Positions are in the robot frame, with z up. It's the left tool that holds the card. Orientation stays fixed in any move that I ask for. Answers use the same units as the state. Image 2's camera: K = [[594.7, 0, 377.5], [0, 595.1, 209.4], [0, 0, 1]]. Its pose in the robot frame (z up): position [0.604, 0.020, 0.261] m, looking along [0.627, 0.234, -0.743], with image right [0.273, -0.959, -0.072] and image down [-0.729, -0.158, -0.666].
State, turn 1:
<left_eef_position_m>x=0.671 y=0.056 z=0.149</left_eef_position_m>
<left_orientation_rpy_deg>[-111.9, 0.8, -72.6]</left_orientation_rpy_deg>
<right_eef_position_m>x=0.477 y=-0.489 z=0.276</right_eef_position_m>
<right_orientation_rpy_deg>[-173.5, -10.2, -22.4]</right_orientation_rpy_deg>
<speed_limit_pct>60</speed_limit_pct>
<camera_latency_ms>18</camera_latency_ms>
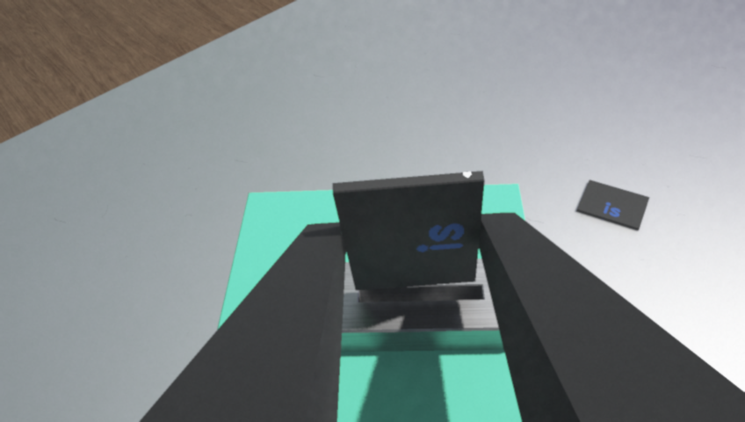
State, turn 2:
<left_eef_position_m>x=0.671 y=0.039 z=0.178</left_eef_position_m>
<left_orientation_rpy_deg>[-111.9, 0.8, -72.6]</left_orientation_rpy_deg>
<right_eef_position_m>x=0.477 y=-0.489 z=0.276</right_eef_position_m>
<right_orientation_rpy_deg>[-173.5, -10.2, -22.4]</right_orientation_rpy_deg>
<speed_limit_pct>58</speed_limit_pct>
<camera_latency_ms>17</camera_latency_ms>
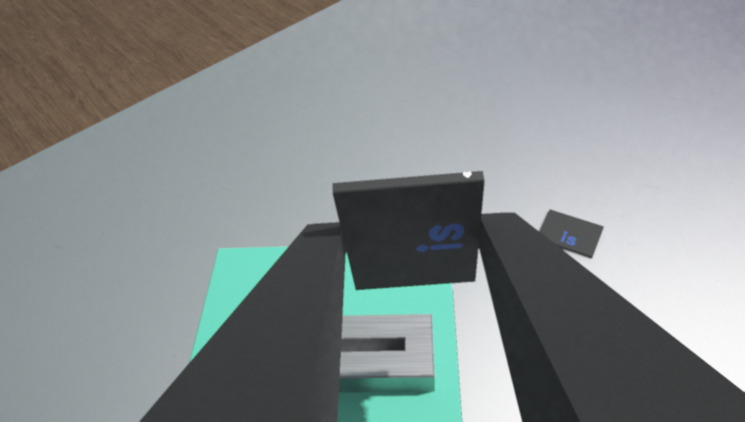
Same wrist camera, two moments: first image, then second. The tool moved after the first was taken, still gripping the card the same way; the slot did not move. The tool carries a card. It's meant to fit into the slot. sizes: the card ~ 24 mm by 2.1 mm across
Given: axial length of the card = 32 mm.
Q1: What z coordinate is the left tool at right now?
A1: 0.178
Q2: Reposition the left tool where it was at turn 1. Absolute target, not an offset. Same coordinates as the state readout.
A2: x=0.671 y=0.056 z=0.149
